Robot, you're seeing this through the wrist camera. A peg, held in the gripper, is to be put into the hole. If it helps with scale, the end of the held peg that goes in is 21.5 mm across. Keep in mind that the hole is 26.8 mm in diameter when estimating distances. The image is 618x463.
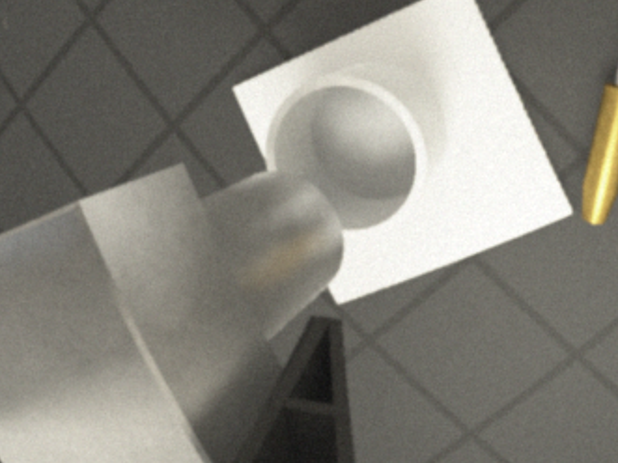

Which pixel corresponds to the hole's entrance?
[343, 159]
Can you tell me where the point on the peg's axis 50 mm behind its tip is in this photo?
[99, 355]
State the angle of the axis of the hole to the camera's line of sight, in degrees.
21°
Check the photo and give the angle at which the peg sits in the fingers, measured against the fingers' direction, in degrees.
11°
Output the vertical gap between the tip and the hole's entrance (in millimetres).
16.6 mm
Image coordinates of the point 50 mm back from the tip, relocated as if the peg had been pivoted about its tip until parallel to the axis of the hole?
[133, 366]
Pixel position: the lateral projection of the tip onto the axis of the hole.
[314, 182]
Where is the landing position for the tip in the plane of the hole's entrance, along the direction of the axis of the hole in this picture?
[318, 205]
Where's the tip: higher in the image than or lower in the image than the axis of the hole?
Lower
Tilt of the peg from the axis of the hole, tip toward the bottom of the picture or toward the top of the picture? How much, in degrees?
0°
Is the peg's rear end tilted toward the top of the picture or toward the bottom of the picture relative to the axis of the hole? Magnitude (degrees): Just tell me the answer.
0°
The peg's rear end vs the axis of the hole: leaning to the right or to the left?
Left
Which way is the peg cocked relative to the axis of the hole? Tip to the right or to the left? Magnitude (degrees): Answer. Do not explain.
Right, 5°
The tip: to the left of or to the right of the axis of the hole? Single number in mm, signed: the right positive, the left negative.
-5.2
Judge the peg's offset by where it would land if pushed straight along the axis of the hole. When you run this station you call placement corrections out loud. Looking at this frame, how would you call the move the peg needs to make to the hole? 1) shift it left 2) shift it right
2
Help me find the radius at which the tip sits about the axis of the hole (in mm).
10.3 mm
